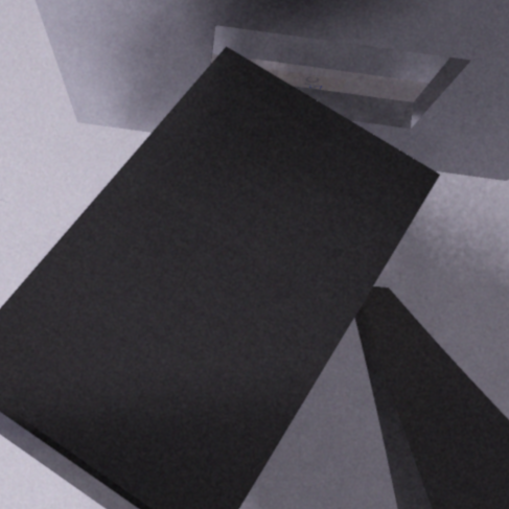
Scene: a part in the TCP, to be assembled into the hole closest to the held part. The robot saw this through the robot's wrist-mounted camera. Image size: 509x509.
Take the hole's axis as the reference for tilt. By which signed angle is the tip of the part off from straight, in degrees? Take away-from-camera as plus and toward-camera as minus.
+22°

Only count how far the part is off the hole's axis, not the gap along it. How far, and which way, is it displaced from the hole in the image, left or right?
1.2 mm left

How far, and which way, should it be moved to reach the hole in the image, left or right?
1.2 mm right

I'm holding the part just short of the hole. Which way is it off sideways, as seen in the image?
Left.

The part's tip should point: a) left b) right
a
